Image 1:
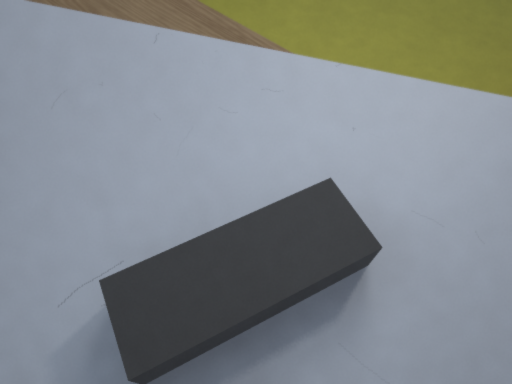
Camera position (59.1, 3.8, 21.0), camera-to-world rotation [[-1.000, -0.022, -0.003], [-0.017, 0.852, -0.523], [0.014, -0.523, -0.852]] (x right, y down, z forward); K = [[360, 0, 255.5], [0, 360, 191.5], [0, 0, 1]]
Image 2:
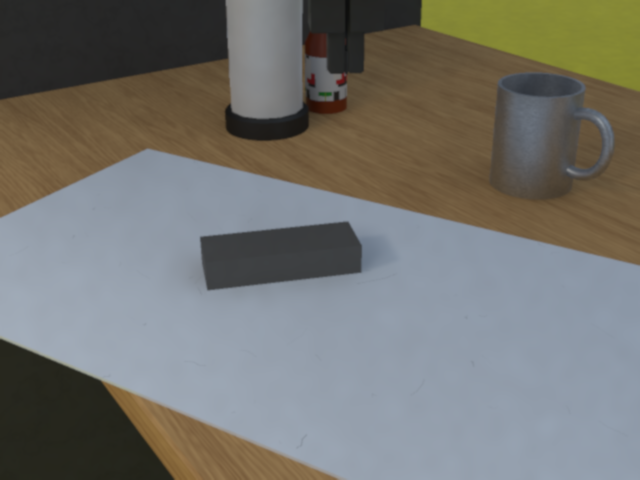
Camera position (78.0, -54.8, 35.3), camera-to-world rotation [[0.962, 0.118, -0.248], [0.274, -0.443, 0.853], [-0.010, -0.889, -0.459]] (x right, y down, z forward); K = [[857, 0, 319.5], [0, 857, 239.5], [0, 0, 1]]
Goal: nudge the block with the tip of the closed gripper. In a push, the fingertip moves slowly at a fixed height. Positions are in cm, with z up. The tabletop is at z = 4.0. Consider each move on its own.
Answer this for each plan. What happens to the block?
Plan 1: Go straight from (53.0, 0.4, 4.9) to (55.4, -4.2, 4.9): It slides, and turns counterclockwise by about 25° (seen from above).
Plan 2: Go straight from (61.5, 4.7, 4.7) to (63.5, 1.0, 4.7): It slides, and turns clockwise by about 20° (seen from above).
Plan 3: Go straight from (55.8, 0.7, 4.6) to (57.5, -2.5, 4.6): It slides, and turns counterclockwise by about 25° (seen from above).
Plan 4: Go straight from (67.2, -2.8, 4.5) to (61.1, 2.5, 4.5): It slides, and turns counterclockwise by about 50° (seen from above).
